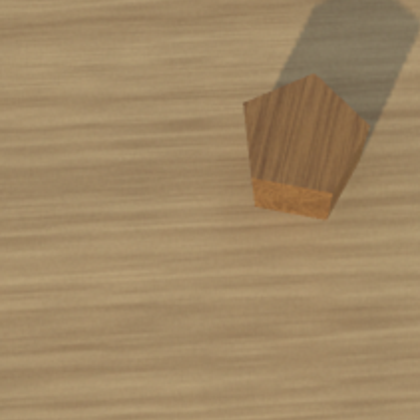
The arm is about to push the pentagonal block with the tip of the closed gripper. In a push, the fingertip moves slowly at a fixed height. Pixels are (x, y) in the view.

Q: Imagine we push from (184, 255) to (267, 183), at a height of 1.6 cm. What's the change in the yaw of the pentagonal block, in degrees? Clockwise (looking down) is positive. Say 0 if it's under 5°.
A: 0
